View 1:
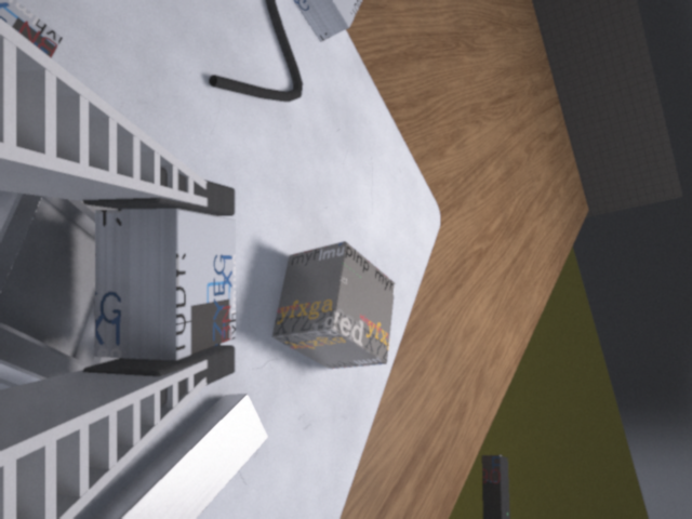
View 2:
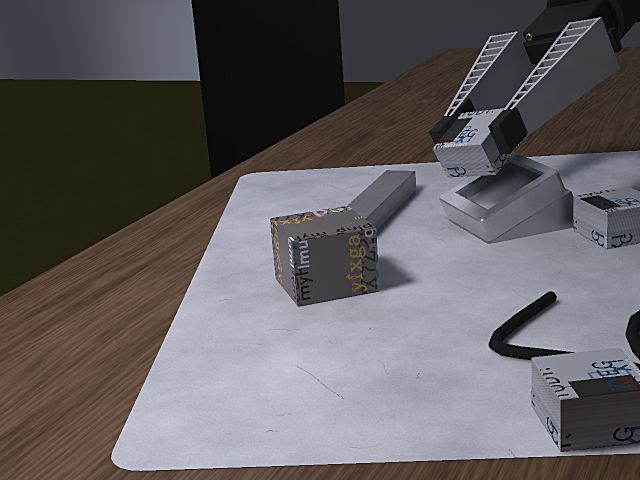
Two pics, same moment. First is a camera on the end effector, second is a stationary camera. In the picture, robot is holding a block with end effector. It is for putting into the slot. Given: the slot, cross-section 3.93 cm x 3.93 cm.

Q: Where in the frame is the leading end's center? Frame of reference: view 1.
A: (135, 280)
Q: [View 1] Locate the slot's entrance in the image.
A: (75, 279)
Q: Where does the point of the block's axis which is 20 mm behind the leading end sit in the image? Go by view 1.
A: (202, 281)
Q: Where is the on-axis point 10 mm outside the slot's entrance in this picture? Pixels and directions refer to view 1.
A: (105, 279)
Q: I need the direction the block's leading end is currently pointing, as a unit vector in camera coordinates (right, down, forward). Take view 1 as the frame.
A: [-0.98, 0.00, 0.19]
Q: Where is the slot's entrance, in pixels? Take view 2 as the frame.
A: (498, 183)
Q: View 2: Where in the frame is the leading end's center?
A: (486, 158)
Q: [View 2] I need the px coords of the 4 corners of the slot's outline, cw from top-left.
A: (457, 192), (509, 159), (541, 173), (487, 208)
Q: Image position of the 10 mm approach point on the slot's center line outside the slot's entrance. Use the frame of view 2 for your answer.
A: (492, 169)
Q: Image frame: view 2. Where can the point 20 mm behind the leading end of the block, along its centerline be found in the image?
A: (472, 131)
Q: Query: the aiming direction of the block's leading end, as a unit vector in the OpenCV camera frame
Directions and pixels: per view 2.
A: [0.47, 0.76, 0.44]
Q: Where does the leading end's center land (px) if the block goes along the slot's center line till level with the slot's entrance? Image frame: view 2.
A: (497, 184)
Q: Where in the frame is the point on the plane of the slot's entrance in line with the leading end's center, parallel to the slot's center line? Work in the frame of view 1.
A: (78, 280)
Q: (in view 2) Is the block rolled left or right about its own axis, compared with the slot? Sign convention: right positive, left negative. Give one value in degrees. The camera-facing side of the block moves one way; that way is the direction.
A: 28
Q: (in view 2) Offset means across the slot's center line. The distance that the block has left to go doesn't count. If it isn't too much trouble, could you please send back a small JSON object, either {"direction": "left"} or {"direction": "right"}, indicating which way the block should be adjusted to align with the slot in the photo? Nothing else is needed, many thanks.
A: {"direction": "right"}
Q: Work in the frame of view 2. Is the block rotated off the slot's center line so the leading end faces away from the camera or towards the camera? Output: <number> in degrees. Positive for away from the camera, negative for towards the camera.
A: 2
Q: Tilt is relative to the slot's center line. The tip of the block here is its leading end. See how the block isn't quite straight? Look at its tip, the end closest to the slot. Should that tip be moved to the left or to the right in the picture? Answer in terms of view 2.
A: Left
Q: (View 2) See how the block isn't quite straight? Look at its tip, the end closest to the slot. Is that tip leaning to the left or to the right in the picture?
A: Right
